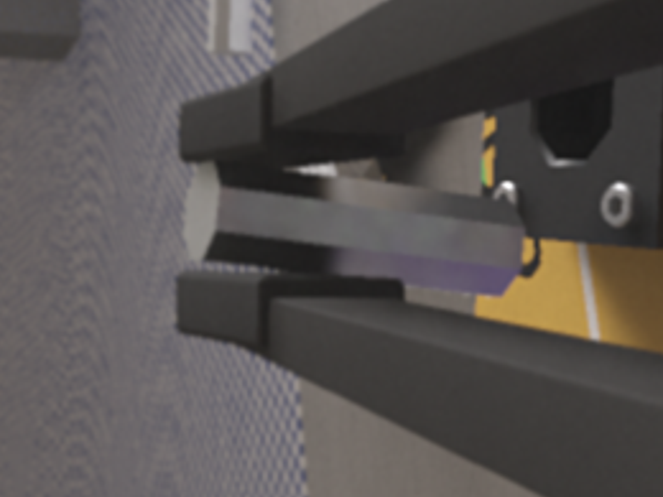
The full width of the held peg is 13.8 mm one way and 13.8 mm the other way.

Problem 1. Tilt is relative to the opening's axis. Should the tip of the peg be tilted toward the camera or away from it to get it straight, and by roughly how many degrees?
Away from the camera, 4°

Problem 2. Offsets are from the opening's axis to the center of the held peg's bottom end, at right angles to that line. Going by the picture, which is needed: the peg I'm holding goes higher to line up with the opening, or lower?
higher

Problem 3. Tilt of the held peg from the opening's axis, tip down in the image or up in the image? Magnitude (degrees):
Down, 5 degrees

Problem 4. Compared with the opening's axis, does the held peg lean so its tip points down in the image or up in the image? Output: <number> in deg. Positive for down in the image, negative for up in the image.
5

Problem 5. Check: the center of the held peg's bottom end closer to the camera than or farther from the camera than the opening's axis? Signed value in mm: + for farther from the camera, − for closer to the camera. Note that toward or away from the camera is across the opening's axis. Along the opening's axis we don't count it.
1

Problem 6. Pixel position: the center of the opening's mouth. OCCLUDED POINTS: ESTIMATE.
[569, 105]

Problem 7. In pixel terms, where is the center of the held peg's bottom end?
[494, 248]

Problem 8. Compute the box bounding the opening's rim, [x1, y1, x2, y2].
[532, 48, 610, 160]

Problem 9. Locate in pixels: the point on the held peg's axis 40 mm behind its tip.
[228, 213]

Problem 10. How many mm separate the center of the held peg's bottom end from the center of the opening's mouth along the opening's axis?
10 mm

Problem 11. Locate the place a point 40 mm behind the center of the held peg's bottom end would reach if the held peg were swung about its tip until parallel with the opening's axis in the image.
[233, 241]

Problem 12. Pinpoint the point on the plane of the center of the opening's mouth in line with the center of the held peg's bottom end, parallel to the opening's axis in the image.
[557, 250]

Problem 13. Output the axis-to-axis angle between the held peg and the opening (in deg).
6 degrees
